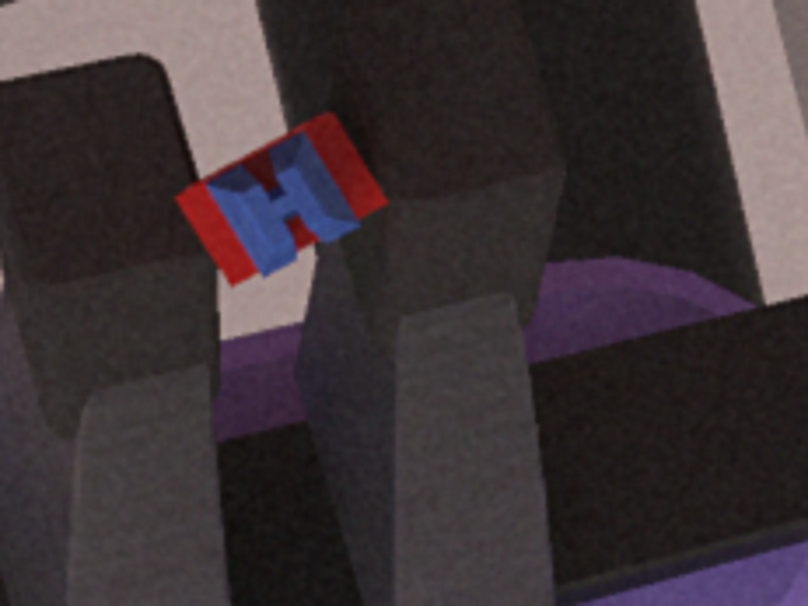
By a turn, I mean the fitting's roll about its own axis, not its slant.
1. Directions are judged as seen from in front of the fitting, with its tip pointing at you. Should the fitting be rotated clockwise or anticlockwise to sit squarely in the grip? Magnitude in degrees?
16° clockwise

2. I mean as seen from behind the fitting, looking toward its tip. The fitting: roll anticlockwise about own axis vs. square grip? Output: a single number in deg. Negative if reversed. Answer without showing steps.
-16

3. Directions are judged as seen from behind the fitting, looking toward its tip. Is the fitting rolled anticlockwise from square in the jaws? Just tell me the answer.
No

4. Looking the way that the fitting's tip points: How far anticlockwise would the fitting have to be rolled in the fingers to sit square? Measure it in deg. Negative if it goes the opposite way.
16

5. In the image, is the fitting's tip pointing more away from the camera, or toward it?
Toward
